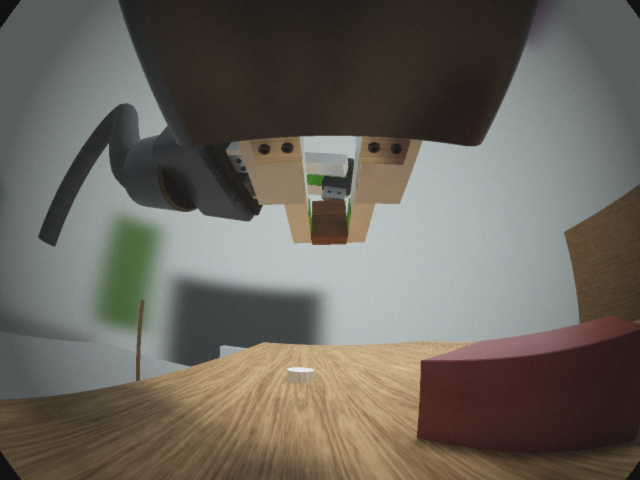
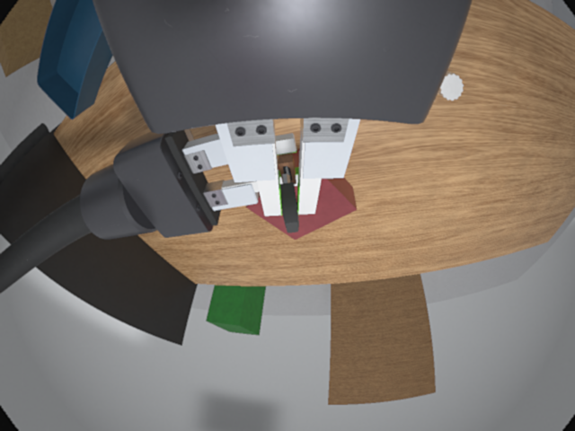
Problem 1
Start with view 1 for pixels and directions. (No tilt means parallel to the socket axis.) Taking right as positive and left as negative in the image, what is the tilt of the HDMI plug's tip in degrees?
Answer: -14°

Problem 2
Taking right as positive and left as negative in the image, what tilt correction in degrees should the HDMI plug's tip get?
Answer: 14°

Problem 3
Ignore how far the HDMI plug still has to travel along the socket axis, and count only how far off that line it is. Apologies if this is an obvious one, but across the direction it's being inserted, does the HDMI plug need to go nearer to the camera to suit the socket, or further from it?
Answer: further

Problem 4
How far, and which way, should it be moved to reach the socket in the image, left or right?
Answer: 2.5 mm left
